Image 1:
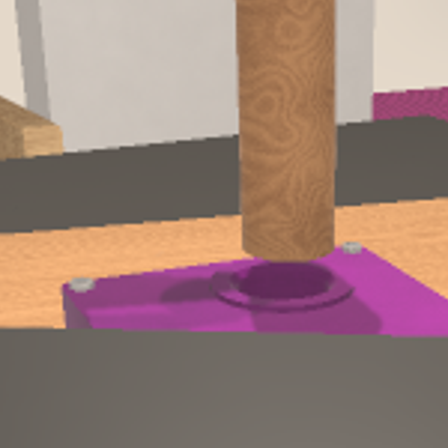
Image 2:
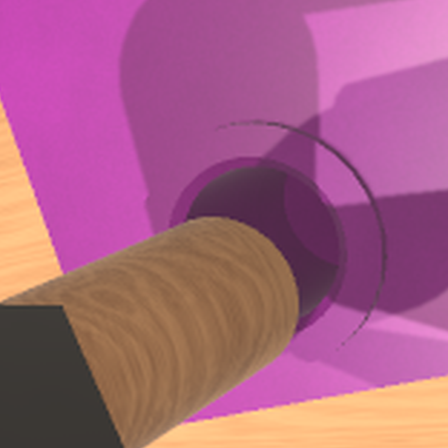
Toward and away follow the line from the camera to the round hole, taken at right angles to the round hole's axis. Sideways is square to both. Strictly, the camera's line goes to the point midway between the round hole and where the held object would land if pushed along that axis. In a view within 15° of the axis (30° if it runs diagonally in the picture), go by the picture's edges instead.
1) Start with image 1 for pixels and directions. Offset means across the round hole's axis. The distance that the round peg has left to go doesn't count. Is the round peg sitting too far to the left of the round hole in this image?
No
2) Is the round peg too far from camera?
Yes
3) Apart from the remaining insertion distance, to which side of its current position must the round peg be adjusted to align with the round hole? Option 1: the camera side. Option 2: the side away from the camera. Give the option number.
1
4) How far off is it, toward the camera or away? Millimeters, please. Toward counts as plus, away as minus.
-7 mm
